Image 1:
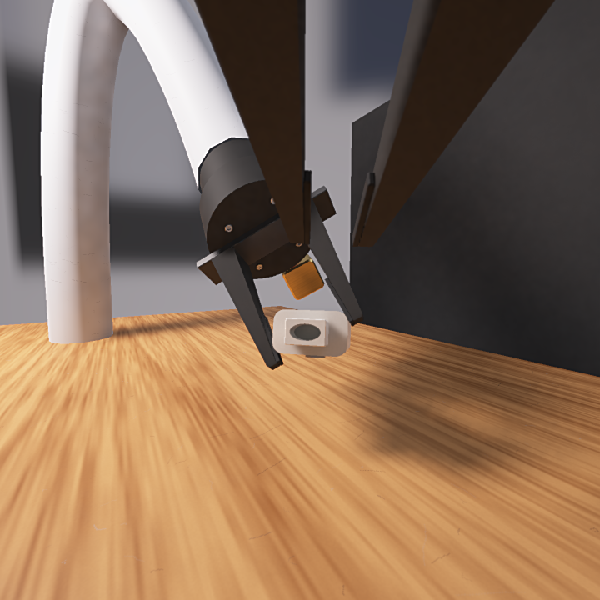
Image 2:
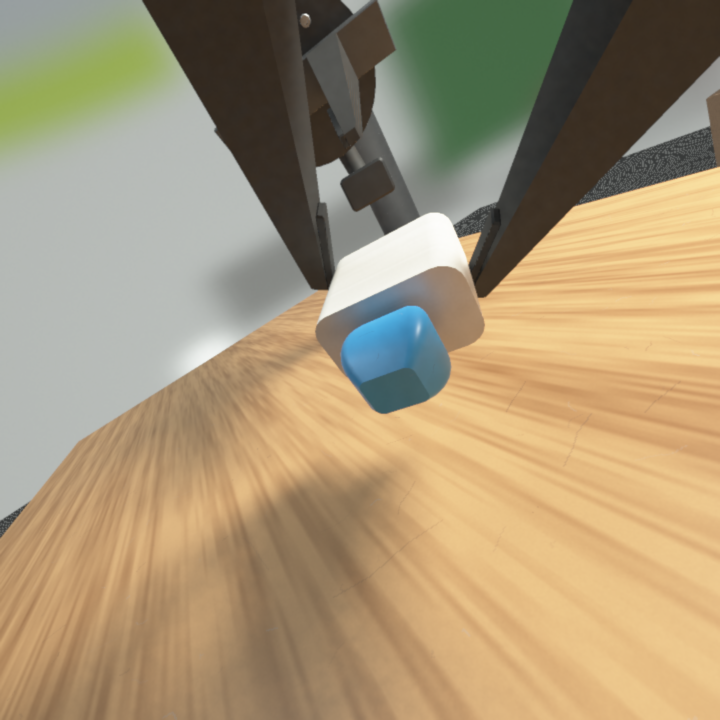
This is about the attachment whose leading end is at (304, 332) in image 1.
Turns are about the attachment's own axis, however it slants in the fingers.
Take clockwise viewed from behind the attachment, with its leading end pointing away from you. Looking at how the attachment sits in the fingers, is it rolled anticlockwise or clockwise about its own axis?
anticlockwise
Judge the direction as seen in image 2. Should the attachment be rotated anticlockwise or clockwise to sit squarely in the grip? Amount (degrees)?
31.2° clockwise
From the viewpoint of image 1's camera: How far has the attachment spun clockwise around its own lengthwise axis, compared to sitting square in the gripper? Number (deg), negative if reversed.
+31.2
